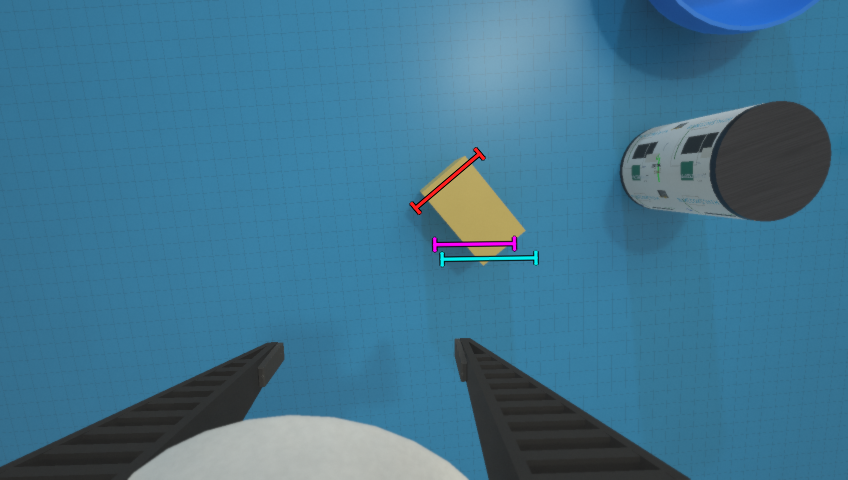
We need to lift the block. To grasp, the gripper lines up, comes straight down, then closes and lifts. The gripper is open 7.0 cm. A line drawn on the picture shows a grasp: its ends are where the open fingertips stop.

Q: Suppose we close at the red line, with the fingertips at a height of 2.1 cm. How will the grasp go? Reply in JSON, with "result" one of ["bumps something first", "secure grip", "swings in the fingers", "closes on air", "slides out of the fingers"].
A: {"result": "secure grip"}
